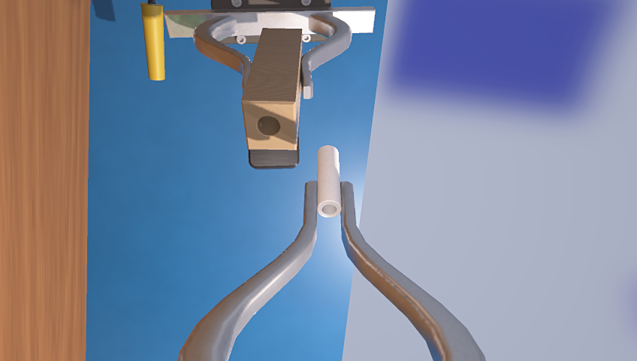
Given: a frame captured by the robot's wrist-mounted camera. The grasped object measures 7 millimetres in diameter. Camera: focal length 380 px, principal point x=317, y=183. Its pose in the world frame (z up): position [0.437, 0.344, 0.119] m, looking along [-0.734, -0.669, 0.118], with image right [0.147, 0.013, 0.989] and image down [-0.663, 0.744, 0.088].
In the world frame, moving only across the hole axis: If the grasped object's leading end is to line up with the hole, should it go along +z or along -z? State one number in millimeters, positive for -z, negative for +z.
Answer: 20.3
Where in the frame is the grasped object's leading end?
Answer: x=327, y=153
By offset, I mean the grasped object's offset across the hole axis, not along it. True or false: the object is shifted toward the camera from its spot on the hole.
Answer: False
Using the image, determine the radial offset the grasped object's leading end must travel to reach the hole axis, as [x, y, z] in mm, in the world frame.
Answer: [5.7, -1.2, -20.3]
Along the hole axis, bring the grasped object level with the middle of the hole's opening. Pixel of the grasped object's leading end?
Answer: x=327, y=148
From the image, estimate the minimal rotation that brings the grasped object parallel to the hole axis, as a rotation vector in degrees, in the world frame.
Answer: [0, 0, 0]
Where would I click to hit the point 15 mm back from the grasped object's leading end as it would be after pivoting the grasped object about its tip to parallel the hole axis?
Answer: x=328, y=184
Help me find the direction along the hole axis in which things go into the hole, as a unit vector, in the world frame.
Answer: [-0.09, -1.00, 0.03]
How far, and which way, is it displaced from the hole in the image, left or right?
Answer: 20.0 mm right
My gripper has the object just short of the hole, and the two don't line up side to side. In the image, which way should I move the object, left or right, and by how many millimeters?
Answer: Left, 20.0 mm
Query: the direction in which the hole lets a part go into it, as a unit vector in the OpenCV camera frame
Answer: [0.01, -0.68, 0.74]
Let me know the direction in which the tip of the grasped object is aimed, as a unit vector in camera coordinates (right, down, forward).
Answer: [0.00, -0.68, 0.74]
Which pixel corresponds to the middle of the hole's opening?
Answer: x=268, y=126
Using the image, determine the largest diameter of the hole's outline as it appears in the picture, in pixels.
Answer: 23 px
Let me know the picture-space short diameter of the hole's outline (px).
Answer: 19 px
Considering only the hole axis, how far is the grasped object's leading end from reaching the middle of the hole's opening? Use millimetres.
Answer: 3.0 mm
